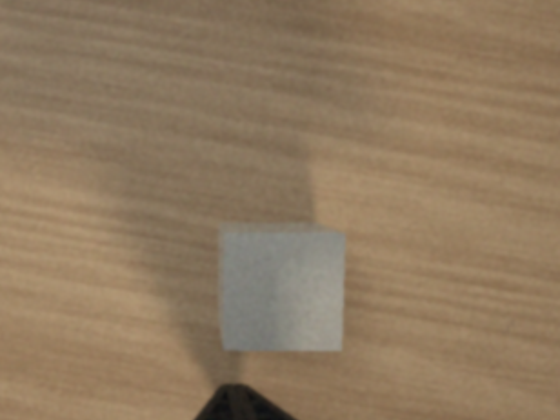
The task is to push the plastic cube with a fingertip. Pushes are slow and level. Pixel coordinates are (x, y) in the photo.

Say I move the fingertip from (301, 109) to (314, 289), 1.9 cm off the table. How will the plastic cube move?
It slides, and turns clockwise by about 30° (seen from above).
